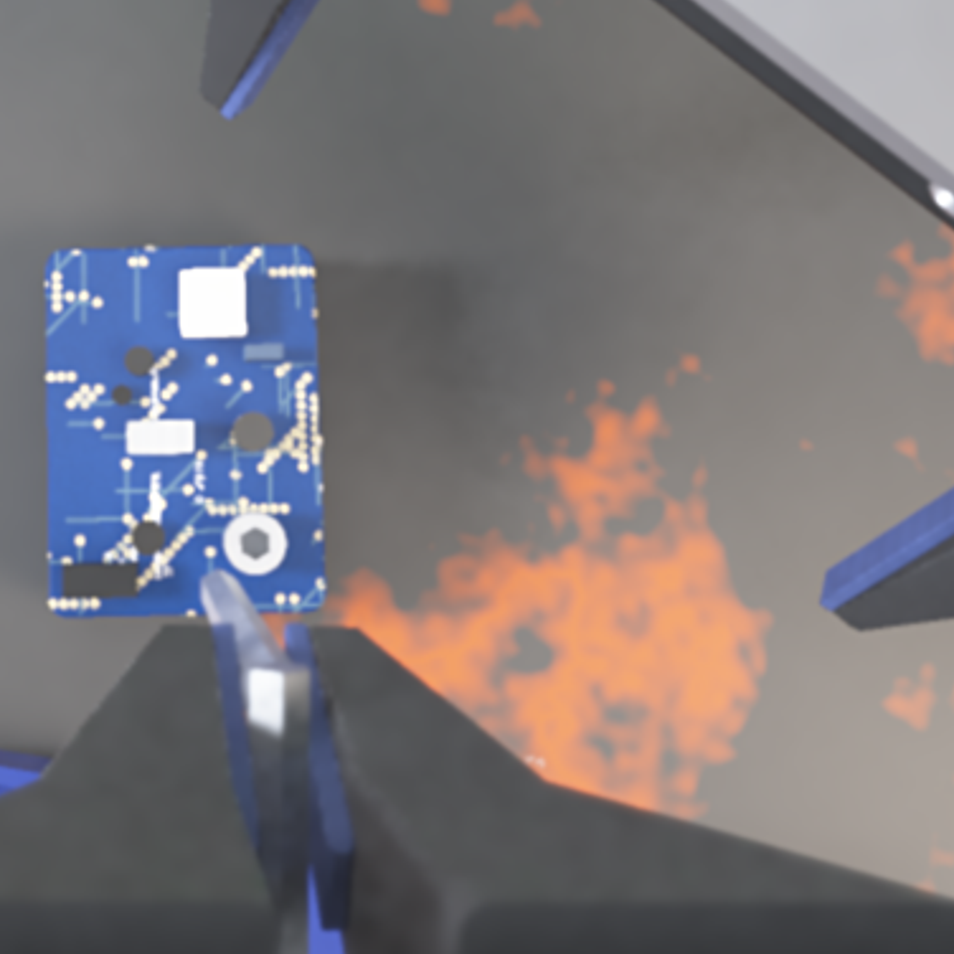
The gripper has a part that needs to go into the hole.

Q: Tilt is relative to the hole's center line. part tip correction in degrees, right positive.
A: 2
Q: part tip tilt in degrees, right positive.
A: -2
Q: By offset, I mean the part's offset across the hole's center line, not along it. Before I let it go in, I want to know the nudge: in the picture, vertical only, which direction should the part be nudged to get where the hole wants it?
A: Up
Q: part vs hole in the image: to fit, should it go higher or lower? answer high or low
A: high
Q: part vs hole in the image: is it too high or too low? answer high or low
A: low
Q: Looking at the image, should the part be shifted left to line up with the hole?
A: No
